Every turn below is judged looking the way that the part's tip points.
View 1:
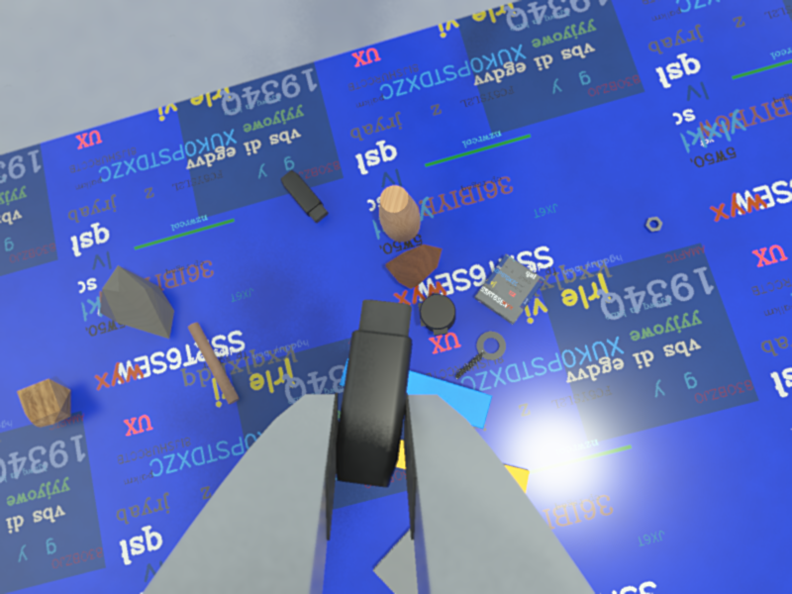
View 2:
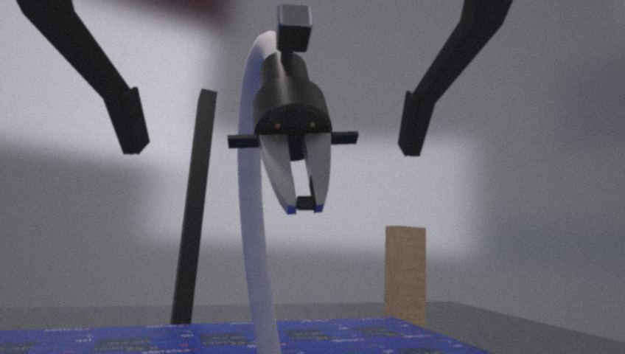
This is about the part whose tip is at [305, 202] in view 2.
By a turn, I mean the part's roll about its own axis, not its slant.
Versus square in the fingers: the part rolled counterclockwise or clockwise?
Counterclockwise
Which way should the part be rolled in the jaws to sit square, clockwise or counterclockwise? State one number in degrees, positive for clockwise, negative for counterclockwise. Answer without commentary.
4
